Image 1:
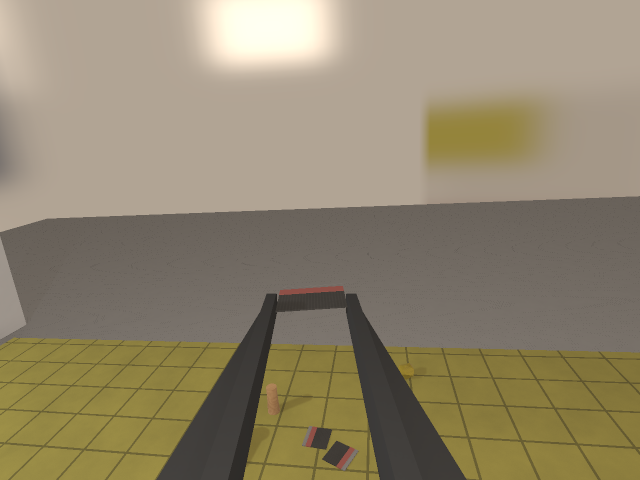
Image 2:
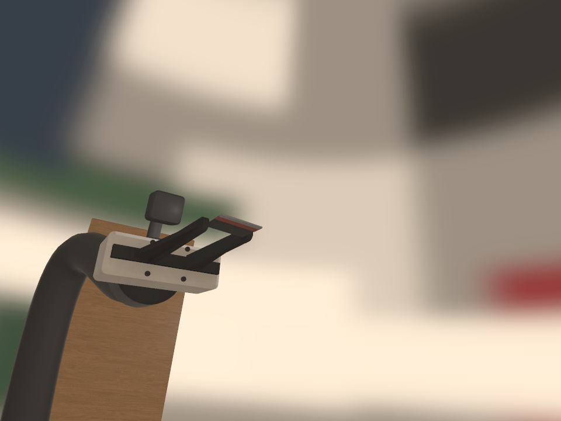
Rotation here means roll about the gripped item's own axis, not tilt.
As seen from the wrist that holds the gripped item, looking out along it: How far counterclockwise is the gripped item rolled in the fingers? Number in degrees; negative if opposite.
4
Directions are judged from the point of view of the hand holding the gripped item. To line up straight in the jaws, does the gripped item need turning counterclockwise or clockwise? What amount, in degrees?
Clockwise, 4°
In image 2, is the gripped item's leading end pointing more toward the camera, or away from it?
Toward
